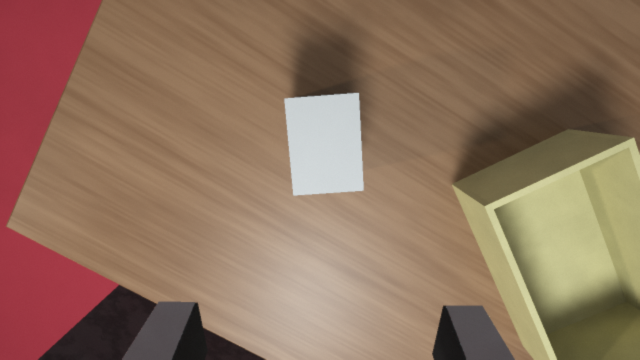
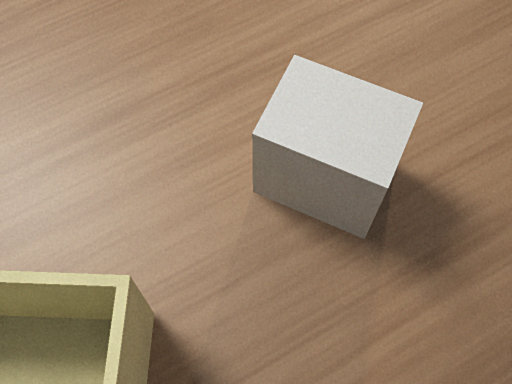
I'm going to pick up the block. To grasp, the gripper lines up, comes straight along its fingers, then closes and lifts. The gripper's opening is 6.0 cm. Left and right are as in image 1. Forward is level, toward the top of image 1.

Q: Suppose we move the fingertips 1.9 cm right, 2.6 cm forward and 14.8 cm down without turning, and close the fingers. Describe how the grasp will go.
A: A finger hits the block on the way in.

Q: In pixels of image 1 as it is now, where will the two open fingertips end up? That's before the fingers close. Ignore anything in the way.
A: [305, 148] and [399, 149]
